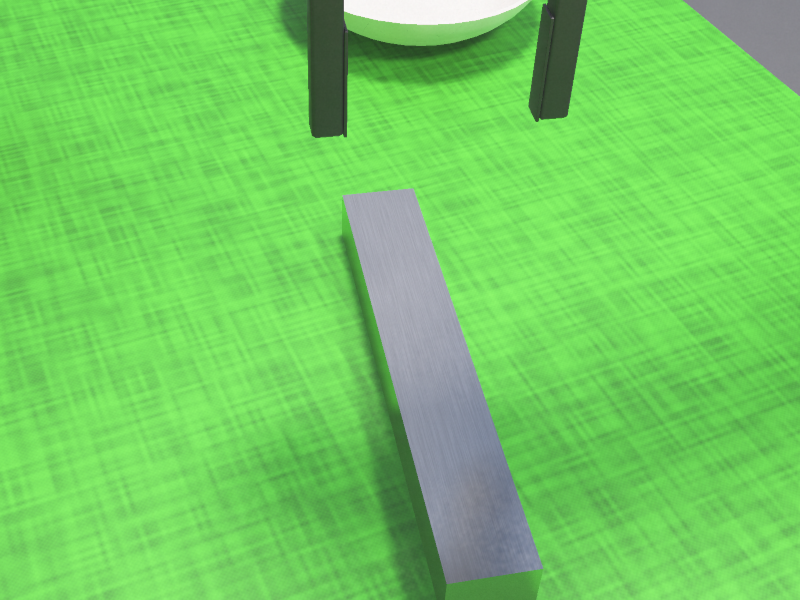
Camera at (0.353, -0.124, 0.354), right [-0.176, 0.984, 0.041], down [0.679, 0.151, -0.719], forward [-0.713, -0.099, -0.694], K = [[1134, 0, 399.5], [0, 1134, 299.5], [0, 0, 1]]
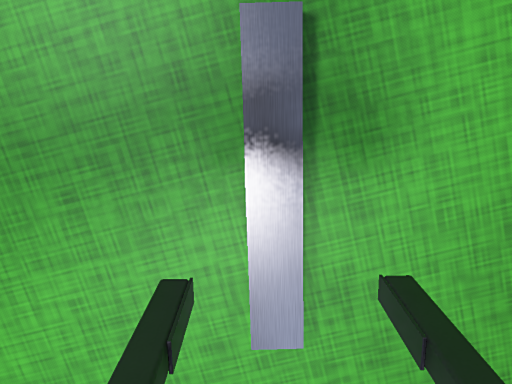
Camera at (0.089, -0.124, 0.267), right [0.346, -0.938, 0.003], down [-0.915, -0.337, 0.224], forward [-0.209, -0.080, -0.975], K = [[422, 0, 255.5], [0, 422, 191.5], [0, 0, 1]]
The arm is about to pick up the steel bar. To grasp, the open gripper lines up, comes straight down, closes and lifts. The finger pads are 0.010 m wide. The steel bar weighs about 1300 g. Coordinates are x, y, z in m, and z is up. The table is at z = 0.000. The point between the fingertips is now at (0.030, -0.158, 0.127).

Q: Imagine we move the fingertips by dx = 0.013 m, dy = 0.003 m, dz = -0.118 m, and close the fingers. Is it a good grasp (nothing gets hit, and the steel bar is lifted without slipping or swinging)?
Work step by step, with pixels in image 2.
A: Open fingertips: (222, 184) and (328, 182)
Their height above the table: 0.009 m
Way in: clear.
The fingers overlap it by 0.014 m from their tips.
Width at the pads: 0.033 m
Once gripped, the pads press on it head-on.
Weight: about 1300 g
Center of mass: (273, 187), 0.002 m horizontally from the middle of where it's gripped
The pads can hold that.
Answer: Yes.

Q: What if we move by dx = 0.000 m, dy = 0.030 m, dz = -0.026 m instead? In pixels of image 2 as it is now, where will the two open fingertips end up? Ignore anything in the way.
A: (133, 238) and (293, 235)

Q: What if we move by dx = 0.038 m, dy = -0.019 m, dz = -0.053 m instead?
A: (274, 180) and (415, 178)

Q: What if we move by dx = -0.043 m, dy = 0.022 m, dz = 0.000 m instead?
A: (101, 371) and (277, 368)

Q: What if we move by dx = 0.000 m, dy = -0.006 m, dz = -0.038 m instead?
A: (219, 256) and (367, 253)

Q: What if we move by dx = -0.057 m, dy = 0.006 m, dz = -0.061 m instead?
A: (164, 327) and (290, 325)

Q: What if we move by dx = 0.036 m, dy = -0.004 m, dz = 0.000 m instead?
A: (239, 201) and (433, 198)

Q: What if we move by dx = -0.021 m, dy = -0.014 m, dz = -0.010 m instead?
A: (214, 335) and (381, 332)

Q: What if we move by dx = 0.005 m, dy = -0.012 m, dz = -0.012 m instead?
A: (230, 275) and (402, 272)
